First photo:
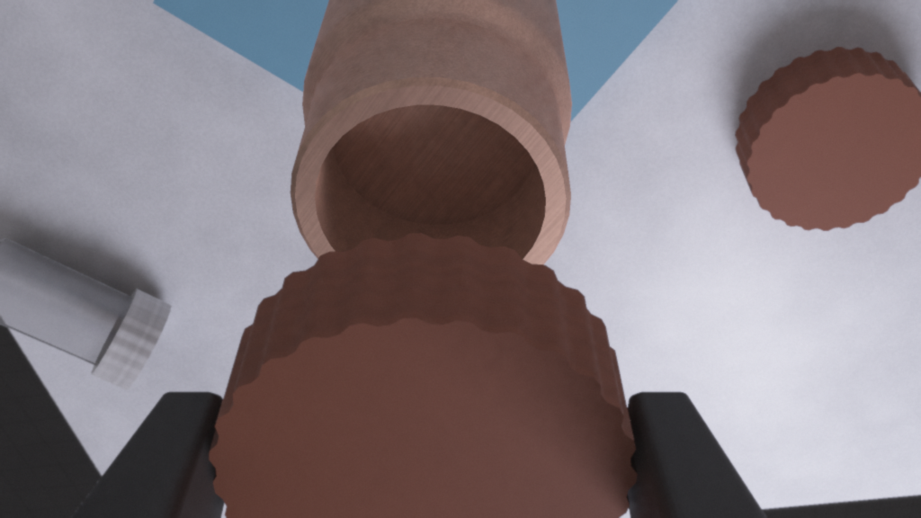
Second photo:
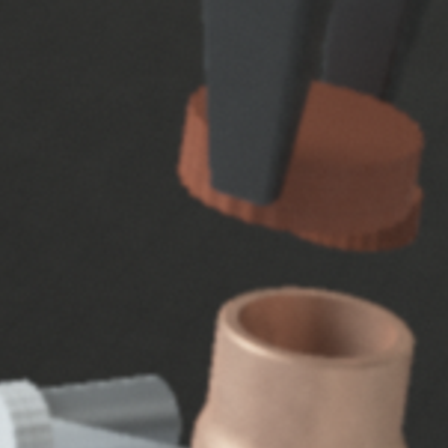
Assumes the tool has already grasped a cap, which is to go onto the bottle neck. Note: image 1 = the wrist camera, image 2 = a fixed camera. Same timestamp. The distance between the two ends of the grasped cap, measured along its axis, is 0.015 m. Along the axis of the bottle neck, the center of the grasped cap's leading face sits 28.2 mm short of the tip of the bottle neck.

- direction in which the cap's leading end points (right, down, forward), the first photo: [0.00, -0.58, 0.81]
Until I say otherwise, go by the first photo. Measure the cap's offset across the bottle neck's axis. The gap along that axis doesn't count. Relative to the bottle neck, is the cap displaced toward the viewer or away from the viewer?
Away from the viewer
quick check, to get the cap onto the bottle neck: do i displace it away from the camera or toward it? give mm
toward the camera, 8 mm
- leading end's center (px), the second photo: [295, 187]
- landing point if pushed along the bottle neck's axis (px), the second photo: [278, 315]
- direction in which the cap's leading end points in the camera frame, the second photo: [-0.14, 0.91, 0.38]
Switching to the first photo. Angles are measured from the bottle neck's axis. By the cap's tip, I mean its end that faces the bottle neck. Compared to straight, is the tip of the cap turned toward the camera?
No
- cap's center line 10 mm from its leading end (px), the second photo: [302, 141]
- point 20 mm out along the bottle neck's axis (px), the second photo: [329, 234]
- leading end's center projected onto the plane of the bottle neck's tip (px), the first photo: [435, 253]
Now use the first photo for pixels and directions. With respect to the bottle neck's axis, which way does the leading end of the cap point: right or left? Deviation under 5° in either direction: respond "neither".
neither
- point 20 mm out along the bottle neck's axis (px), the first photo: [424, 297]
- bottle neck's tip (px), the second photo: [316, 325]
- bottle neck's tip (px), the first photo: [430, 207]
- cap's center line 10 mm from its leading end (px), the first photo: [425, 450]
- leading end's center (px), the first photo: [427, 391]
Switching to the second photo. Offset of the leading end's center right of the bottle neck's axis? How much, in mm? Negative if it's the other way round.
-8
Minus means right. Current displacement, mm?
8 mm
